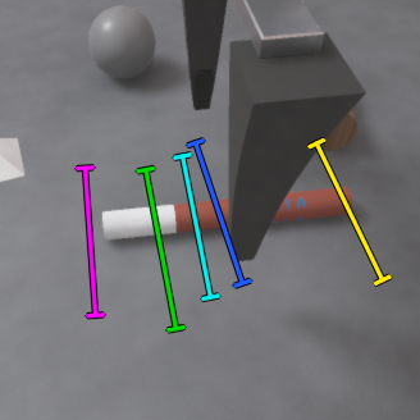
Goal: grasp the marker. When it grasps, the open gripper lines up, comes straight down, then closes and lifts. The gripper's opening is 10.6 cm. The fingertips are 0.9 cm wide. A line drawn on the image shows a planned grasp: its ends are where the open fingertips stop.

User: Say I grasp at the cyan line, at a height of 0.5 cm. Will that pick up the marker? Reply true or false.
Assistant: true
